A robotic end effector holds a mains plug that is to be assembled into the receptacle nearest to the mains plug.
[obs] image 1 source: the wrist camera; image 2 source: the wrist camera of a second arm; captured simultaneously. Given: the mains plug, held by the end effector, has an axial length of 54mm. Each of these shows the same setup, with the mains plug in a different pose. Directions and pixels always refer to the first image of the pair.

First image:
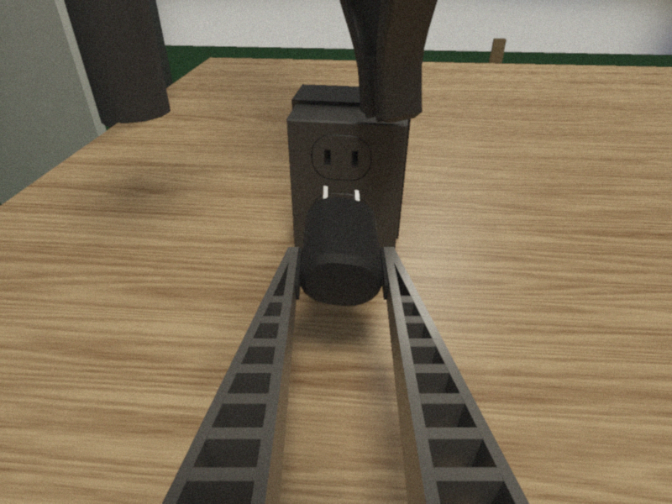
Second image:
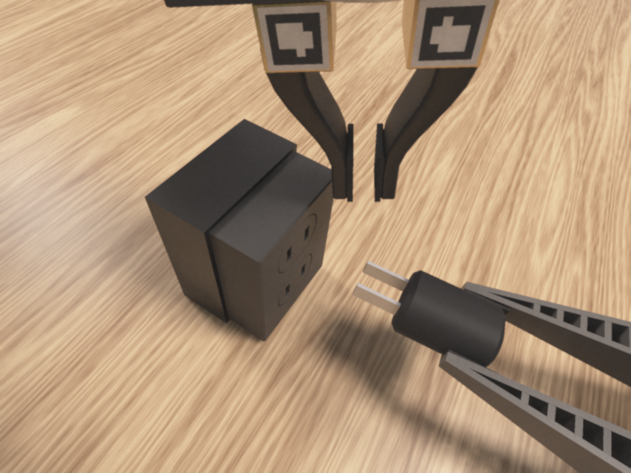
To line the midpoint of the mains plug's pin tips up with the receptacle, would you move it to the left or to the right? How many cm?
left, 0.36 cm
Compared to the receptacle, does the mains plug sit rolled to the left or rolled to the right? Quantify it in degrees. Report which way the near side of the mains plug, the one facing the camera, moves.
right, 9°
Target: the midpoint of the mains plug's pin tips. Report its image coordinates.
(340, 194)
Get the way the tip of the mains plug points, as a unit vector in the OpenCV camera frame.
[0.00, -0.63, 0.78]

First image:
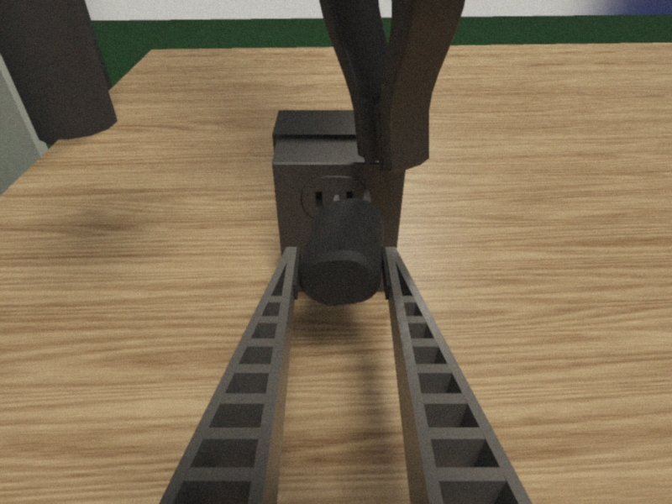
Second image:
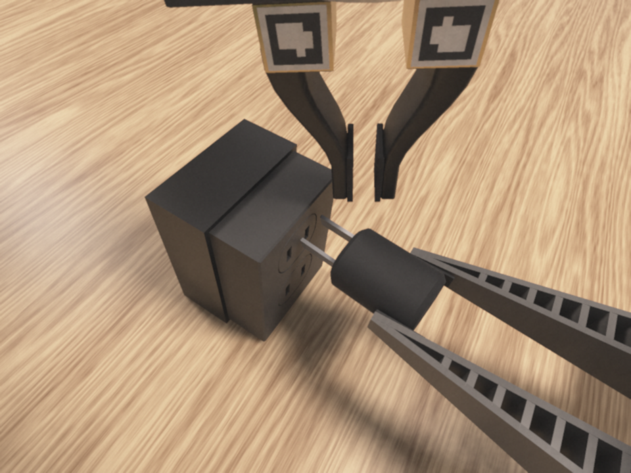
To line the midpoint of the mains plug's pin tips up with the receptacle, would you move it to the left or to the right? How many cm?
left, 0.79 cm
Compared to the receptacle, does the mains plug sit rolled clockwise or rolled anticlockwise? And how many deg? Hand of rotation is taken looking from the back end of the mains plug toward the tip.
anticlockwise, 15°
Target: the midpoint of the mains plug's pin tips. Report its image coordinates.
(353, 198)
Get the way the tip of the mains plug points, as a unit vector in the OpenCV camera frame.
[0.12, -0.59, 0.80]
